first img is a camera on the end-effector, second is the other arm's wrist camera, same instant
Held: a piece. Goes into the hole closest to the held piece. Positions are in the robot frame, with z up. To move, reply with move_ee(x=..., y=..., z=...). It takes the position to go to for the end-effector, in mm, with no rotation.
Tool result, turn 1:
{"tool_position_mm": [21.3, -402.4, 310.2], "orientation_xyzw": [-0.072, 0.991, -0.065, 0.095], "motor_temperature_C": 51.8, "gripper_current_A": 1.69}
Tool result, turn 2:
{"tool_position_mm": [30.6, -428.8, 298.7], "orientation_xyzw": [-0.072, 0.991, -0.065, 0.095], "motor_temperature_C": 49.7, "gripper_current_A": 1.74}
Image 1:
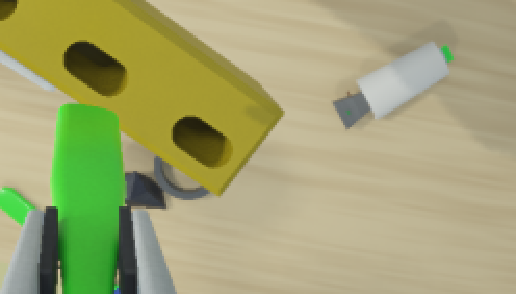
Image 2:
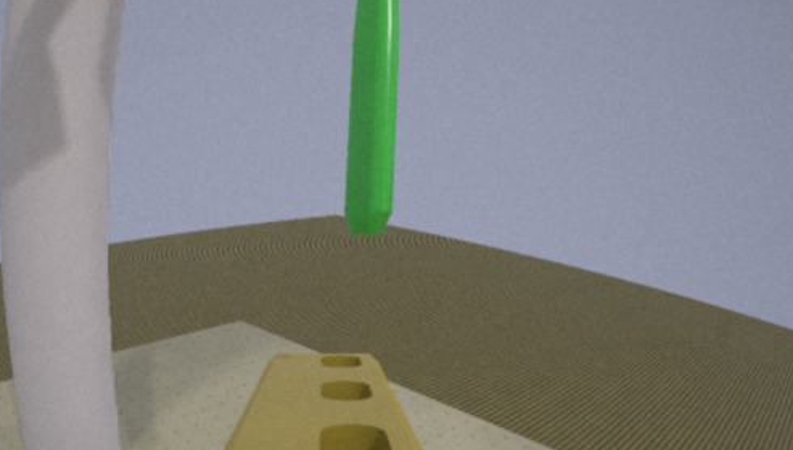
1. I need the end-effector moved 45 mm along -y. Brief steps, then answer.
Now at [30.6, -428.8, 298.7]
Move by [0.0, -45.0, 0.0]
x: 30.6 + 0.0 = 30.6
y: -428.8 - 45.0 = -473.8
z: 298.7 + 0.0 = 298.7
=> move_ee(x=30.6, y=-473.8, z=298.7)

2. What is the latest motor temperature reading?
49.7 C

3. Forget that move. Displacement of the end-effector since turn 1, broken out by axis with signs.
[9.3, -26.4, -11.5]
